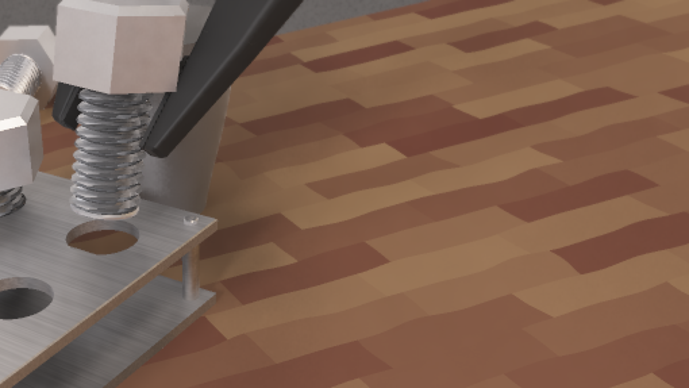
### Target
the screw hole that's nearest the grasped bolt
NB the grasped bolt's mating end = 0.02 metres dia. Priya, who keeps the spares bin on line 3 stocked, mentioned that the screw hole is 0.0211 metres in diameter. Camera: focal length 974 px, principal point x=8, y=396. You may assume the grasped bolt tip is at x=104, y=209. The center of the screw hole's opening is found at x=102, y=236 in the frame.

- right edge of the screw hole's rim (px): x=139, y=233
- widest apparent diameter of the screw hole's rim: 74 px
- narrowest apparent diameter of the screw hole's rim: 35 px
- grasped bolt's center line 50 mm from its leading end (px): x=123, y=19
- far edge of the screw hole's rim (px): x=101, y=219
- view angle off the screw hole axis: 62°
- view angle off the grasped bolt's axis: 70°
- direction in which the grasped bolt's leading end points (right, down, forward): [-0.05, 0.86, 0.51]
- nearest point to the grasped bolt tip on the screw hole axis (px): x=100, y=207
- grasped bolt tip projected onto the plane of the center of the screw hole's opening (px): x=105, y=237

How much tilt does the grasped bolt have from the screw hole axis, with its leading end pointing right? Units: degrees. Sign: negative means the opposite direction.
-9

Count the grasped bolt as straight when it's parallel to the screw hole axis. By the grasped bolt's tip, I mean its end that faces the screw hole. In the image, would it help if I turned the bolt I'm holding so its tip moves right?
Yes

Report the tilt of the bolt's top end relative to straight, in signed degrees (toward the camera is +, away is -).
-7°

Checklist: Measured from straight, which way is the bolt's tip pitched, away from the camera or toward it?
The tip is pitched 7° toward the camera.

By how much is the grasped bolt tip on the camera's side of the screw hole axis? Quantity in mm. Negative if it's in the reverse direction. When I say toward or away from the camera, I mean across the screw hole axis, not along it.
+0.8
